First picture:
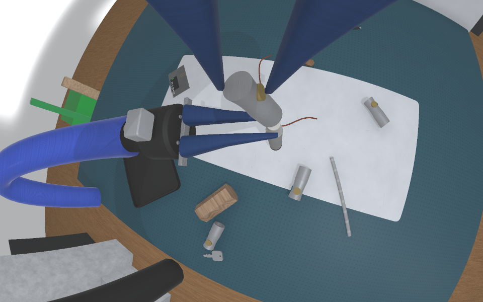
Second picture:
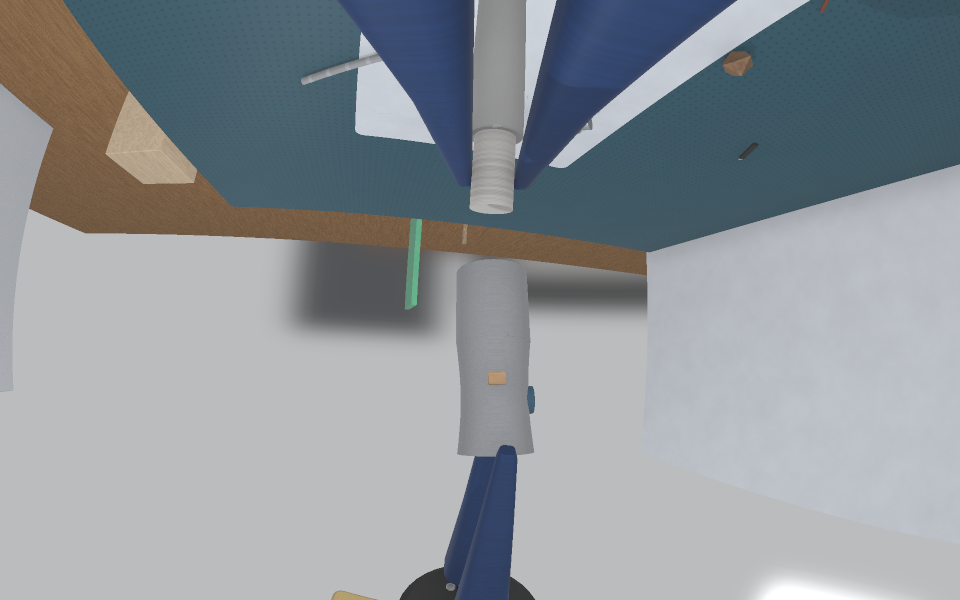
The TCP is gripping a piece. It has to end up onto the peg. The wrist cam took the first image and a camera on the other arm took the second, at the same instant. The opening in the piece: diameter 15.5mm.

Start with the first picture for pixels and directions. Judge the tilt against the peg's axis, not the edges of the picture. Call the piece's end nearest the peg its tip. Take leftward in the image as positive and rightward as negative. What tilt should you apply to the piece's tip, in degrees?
19°
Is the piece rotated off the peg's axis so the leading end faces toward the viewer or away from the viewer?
Toward
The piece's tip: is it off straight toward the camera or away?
Toward, by 6°.
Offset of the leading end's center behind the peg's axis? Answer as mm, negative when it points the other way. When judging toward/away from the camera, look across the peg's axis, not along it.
1.5
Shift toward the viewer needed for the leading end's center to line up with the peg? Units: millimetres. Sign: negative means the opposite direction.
1.5
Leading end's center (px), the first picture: [270, 115]
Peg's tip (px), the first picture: [273, 123]
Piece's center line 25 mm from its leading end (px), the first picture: [258, 104]
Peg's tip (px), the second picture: [491, 209]
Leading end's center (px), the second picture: [491, 273]
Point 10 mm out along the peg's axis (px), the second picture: [489, 237]
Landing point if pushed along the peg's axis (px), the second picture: [495, 208]
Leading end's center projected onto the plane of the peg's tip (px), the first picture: [271, 122]
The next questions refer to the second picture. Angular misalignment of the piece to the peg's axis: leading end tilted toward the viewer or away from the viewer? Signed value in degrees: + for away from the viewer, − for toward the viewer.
20
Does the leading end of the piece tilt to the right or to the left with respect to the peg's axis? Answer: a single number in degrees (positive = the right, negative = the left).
-4
